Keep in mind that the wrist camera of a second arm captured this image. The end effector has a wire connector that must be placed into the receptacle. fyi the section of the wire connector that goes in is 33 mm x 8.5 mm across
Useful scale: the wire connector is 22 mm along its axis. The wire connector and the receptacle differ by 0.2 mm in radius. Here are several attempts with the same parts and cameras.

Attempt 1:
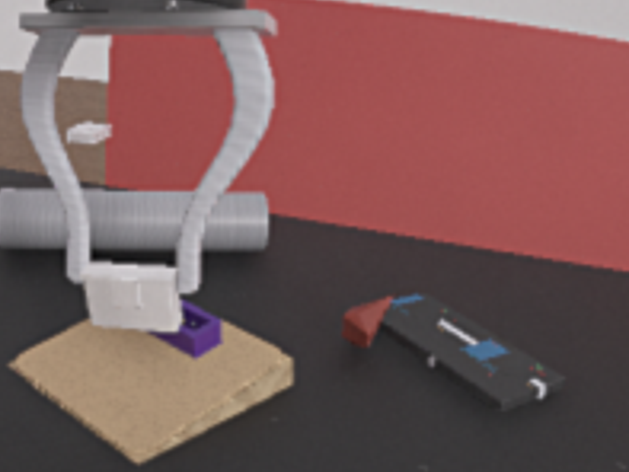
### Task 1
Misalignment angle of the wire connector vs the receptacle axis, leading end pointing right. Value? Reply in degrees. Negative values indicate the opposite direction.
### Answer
2
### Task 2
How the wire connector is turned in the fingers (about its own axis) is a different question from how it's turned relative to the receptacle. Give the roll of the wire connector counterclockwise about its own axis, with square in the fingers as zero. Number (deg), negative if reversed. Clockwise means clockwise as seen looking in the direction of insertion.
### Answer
0
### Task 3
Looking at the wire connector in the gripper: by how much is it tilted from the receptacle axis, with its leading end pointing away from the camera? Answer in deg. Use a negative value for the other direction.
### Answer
-2
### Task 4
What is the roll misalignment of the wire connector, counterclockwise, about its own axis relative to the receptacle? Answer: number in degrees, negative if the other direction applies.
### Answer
30
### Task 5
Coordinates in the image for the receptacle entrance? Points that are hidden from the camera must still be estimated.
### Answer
(171, 310)
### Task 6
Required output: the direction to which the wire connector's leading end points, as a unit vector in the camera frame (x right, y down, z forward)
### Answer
[0.07, 0.92, 0.38]

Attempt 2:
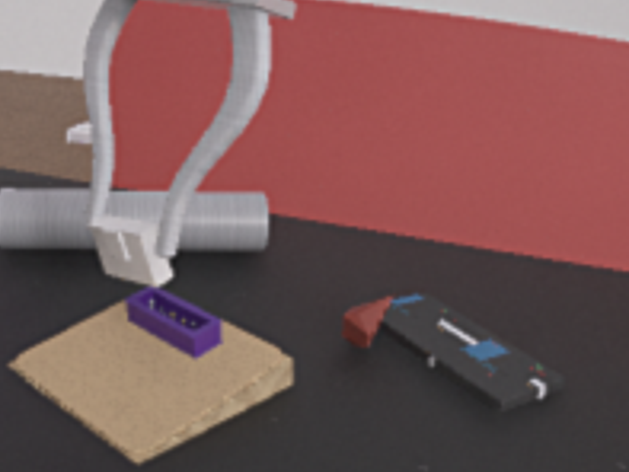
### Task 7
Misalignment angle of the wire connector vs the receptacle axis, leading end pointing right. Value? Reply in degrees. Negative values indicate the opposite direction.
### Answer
11
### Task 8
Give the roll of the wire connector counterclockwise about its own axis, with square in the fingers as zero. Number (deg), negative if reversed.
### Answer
1
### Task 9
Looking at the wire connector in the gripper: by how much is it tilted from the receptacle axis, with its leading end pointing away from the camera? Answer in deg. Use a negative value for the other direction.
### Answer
-6
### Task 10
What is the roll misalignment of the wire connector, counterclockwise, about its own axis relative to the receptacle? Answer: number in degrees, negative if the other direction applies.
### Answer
0
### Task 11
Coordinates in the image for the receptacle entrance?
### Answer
(171, 310)
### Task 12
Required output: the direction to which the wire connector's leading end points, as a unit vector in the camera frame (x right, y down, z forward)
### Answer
[0.24, 0.91, 0.33]

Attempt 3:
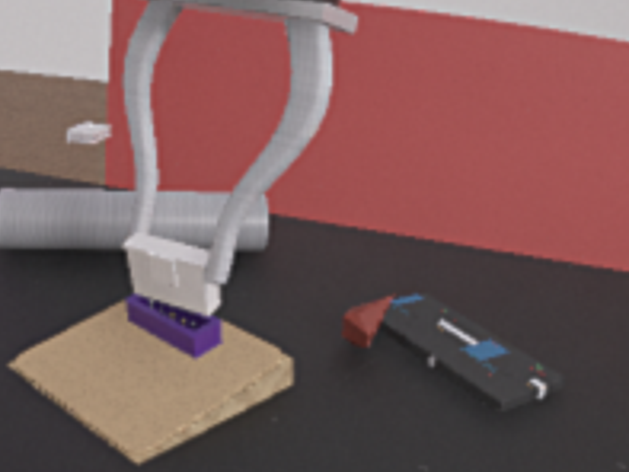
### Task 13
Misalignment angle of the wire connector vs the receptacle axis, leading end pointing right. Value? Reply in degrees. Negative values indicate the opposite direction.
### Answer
3
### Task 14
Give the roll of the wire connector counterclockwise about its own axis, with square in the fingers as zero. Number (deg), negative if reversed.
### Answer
13
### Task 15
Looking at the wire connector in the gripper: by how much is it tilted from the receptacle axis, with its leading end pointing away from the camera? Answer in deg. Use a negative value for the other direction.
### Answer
4
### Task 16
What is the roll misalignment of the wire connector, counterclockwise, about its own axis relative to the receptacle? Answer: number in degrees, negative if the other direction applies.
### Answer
13
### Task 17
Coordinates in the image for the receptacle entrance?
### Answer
(171, 310)
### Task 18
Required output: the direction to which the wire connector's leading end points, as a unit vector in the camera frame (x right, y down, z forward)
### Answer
[0.08, 0.88, 0.48]

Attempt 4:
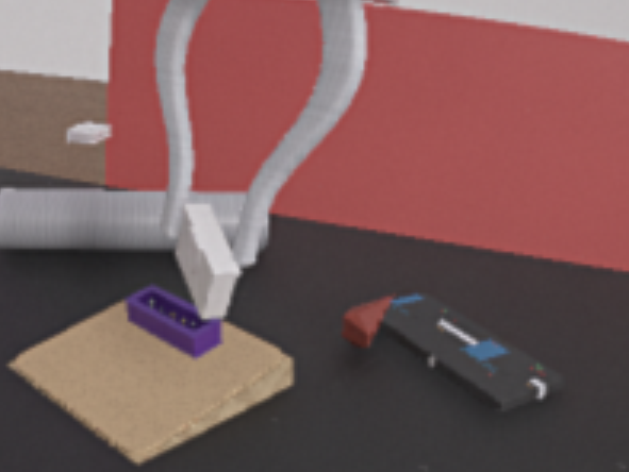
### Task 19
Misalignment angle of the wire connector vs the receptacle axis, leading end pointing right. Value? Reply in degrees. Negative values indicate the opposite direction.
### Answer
-13
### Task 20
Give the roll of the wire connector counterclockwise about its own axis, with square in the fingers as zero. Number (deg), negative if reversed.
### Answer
-26
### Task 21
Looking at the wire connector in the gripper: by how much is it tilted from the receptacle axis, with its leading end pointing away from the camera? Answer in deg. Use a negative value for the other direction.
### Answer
14
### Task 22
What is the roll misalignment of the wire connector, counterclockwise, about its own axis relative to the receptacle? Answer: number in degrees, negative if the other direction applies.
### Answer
-26
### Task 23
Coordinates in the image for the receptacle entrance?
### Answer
(171, 310)
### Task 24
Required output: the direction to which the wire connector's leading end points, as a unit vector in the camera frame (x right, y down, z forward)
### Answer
[-0.22, 0.79, 0.58]

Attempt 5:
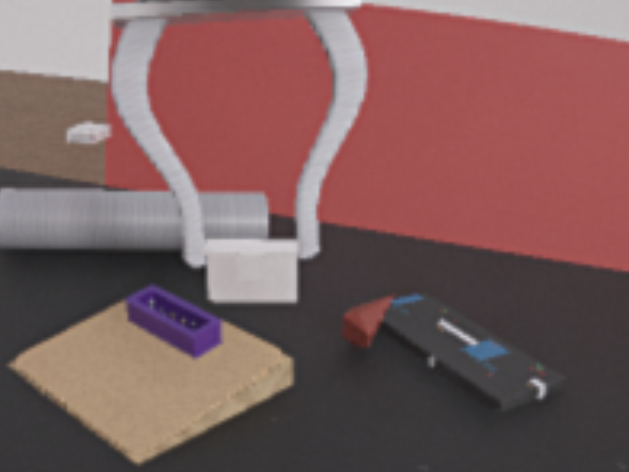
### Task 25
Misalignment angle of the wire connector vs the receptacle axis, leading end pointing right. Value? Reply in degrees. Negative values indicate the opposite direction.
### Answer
0
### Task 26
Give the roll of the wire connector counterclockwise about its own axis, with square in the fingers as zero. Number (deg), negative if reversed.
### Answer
-10
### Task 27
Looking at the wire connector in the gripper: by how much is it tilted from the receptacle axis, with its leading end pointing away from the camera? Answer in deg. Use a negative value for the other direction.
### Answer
0
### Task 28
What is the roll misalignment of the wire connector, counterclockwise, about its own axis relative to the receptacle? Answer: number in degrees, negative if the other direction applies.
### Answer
38
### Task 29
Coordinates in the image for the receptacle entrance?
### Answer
(171, 310)
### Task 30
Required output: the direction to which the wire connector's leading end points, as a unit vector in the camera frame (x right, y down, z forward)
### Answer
[0.03, 0.91, 0.41]

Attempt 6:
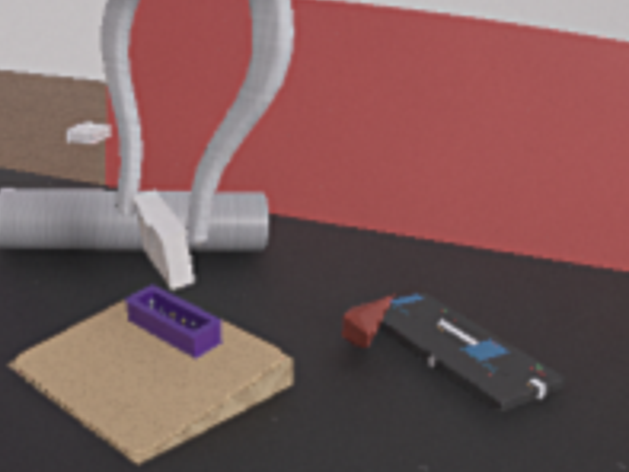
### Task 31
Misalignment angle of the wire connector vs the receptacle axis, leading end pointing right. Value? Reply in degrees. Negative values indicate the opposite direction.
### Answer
5
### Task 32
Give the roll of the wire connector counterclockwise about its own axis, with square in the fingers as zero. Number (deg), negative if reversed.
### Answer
-23
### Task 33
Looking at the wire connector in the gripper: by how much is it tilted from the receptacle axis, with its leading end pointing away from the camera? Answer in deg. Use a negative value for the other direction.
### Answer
3
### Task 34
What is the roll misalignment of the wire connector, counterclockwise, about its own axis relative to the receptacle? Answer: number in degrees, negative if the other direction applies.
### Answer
-23
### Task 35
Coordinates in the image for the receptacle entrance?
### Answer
(171, 310)
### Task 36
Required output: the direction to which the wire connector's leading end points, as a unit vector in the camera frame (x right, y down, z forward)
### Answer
[0.11, 0.88, 0.47]

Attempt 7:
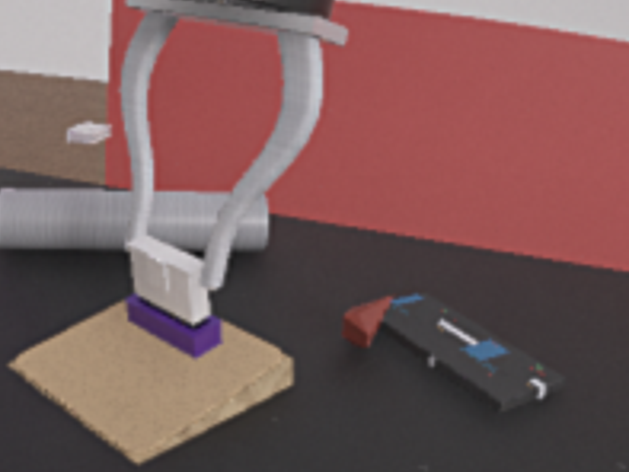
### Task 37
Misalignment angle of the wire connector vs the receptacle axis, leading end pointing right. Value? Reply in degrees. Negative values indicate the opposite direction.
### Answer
0
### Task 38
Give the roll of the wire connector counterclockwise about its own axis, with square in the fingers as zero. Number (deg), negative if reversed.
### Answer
0
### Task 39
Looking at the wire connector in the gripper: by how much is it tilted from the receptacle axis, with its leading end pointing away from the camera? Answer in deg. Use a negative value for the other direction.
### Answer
0
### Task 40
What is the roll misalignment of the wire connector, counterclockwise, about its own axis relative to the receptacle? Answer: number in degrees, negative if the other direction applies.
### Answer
0
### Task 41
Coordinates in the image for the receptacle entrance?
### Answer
(171, 310)
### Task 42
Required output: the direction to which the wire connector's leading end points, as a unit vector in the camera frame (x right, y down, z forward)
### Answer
[0.04, 0.91, 0.41]

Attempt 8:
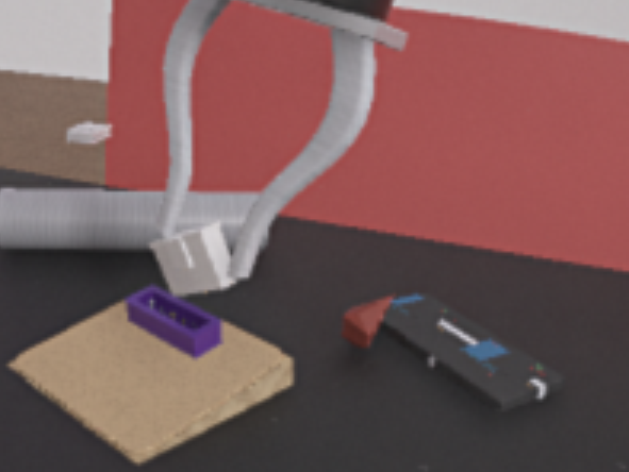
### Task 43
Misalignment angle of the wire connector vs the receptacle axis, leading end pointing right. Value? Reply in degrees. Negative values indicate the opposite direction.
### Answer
18
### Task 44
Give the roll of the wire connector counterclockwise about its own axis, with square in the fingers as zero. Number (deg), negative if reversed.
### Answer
0
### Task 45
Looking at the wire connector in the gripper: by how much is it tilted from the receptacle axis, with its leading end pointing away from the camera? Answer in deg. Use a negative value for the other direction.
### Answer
-22
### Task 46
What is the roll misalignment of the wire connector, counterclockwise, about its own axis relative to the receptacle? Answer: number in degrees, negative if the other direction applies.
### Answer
-2
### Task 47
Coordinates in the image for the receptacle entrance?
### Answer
(171, 310)
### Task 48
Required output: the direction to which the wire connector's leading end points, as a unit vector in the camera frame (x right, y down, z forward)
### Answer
[0.37, 0.93, 0.06]
